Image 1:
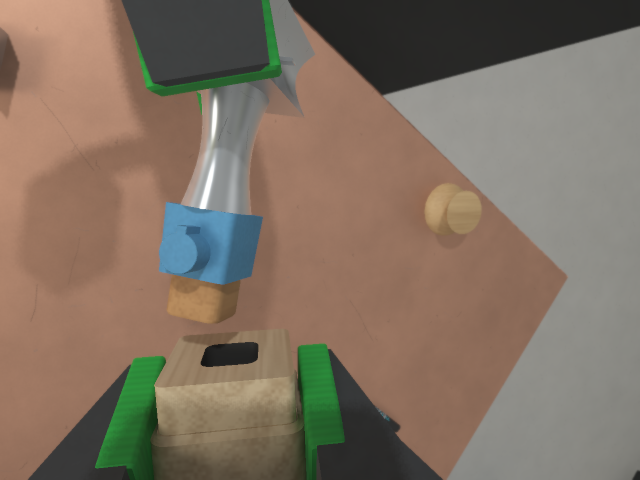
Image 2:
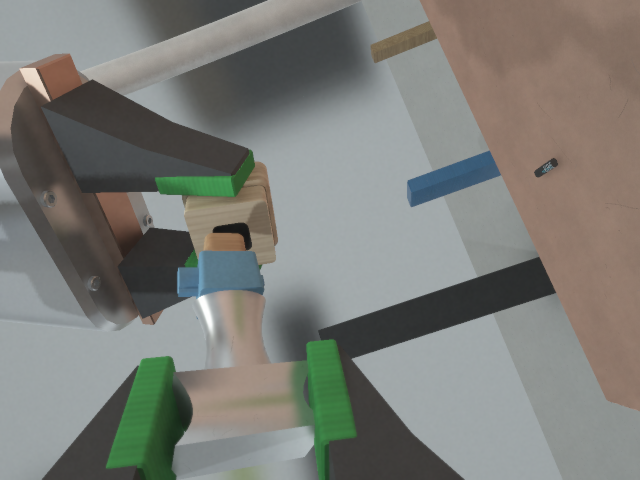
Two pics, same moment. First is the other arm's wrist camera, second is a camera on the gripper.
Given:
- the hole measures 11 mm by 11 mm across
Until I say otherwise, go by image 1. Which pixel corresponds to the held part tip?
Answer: (201, 313)
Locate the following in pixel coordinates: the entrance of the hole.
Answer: (230, 353)
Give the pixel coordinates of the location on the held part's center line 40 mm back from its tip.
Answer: (234, 106)
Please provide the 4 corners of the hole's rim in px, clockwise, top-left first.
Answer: (206, 345), (258, 341), (257, 363), (198, 367)
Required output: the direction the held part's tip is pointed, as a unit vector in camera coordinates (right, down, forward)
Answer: [-0.17, 0.98, 0.06]
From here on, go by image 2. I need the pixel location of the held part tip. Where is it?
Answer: (222, 245)
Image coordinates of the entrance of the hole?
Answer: (232, 238)
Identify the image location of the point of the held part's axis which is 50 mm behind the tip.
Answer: (245, 420)
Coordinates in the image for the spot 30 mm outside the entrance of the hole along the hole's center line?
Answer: (232, 307)
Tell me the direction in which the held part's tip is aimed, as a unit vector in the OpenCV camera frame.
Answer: [-0.24, -0.73, 0.64]
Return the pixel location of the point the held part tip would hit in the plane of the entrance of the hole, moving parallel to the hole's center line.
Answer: (223, 227)
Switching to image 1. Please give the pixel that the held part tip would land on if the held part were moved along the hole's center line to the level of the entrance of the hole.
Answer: (205, 359)
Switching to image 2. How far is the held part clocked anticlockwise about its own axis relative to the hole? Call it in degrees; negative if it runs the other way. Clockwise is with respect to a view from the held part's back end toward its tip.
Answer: -18.9
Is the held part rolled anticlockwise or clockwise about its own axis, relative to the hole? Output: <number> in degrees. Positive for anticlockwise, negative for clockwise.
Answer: -18.9
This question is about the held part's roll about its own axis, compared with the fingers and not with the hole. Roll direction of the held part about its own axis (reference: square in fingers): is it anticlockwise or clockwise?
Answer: Clockwise
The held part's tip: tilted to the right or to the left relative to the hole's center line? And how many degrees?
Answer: Left, 6.3°
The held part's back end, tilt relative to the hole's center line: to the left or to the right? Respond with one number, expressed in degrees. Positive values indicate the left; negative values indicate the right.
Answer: -6.3
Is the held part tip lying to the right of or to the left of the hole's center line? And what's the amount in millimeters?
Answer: Left, 2.9 mm
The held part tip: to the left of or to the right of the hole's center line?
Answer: Left
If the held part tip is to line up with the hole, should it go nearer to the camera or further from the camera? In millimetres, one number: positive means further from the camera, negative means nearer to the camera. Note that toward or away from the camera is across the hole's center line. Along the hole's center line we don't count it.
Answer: +4.2
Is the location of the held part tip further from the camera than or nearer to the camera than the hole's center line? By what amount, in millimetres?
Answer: Nearer, 4.2 mm
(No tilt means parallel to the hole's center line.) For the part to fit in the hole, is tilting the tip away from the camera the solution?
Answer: Yes
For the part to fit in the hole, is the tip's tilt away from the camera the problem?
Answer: No
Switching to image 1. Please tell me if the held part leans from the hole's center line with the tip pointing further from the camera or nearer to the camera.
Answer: Nearer
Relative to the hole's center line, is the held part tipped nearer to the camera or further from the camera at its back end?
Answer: Further
